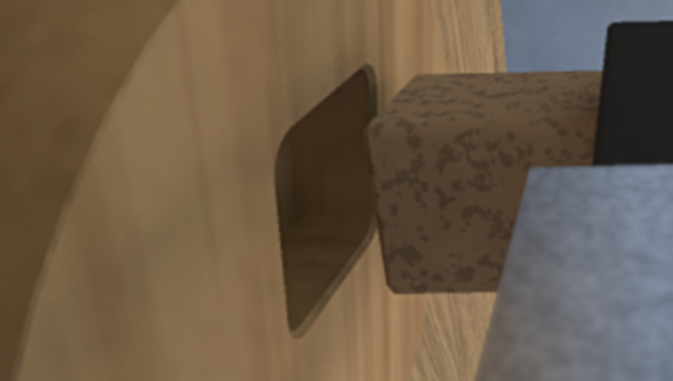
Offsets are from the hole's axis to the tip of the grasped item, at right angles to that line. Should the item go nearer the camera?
Yes
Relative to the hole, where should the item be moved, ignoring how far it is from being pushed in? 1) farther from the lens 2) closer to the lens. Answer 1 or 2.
2
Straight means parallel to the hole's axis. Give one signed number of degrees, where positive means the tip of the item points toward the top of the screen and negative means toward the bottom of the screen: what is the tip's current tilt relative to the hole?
-10
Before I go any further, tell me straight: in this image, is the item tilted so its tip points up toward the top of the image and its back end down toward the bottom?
No
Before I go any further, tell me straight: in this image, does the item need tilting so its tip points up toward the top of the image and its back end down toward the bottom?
Yes
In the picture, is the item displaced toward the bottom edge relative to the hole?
No
